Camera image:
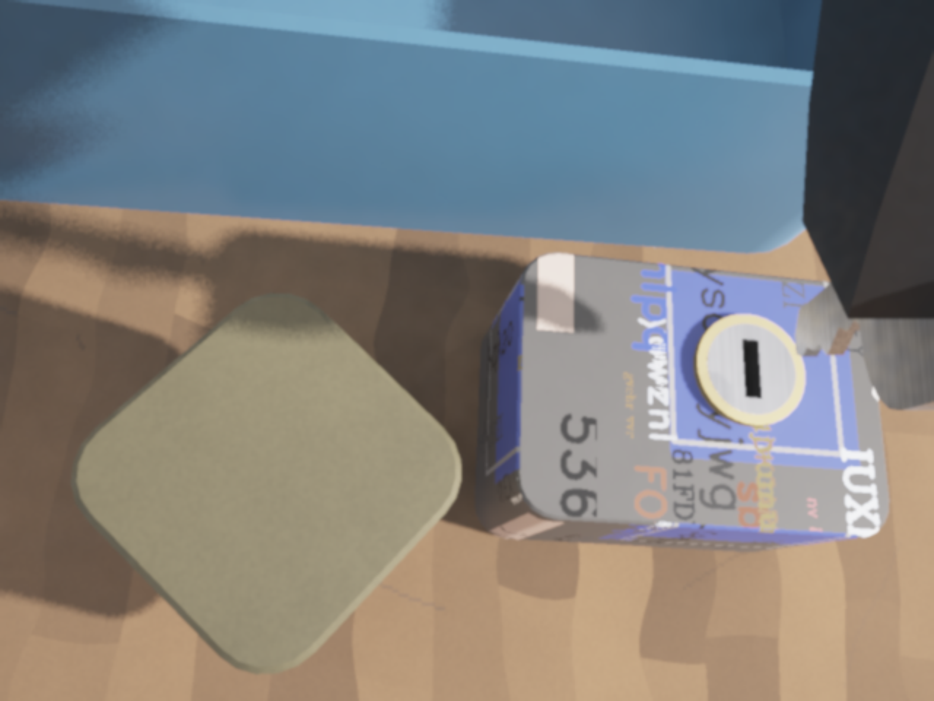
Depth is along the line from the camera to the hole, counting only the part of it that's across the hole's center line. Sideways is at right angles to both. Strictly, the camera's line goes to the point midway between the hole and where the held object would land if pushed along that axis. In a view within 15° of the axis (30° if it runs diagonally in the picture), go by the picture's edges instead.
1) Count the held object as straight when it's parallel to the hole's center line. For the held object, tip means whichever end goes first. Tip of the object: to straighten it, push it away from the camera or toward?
Toward

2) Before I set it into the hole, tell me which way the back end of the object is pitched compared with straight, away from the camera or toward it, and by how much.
Toward the camera by 18°

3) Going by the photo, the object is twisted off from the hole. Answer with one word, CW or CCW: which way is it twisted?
CCW

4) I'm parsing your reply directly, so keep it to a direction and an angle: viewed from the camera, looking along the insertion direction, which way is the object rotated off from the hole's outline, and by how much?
counterclockwise 3°

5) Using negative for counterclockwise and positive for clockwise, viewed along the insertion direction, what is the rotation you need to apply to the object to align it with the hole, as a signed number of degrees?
+3°
